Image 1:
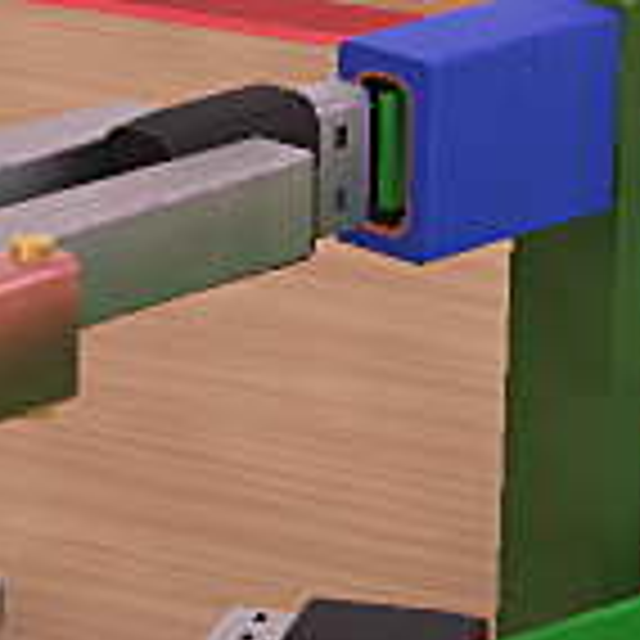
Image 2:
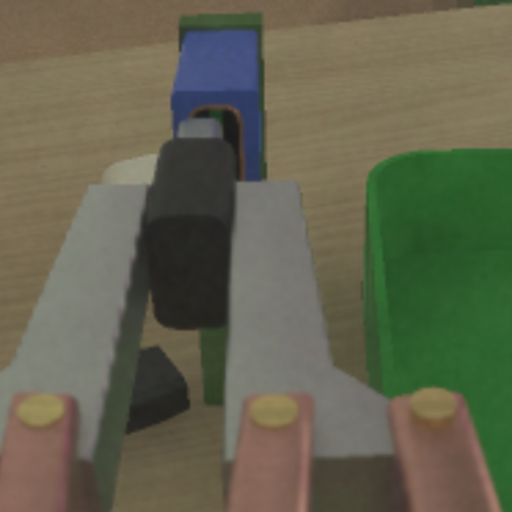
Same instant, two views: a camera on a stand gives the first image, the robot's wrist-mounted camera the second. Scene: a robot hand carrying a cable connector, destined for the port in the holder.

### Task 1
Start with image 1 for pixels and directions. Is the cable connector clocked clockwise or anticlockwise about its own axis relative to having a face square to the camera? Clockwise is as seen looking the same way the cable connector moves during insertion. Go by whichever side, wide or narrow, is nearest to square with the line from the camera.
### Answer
Clockwise
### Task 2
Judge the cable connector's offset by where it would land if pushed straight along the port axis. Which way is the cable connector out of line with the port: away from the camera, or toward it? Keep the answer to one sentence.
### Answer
It is out of line away from the camera.
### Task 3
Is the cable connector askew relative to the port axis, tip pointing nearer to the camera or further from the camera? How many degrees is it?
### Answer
0°
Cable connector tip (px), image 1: (348,153)
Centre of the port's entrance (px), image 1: (382,153)
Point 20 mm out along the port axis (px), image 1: (261,187)
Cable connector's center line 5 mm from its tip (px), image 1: (318,161)
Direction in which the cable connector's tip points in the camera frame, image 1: [0.75, -0.30, 0.59]
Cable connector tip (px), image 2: (202,163)
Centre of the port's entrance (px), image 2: (217,155)
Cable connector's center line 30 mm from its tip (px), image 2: (191,257)
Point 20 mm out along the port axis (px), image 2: (212,212)
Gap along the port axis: 3.3 mm
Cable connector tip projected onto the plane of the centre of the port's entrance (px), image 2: (203,155)
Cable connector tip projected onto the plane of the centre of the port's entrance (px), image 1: (367,147)
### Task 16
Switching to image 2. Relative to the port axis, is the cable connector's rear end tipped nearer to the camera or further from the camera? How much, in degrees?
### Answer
0°
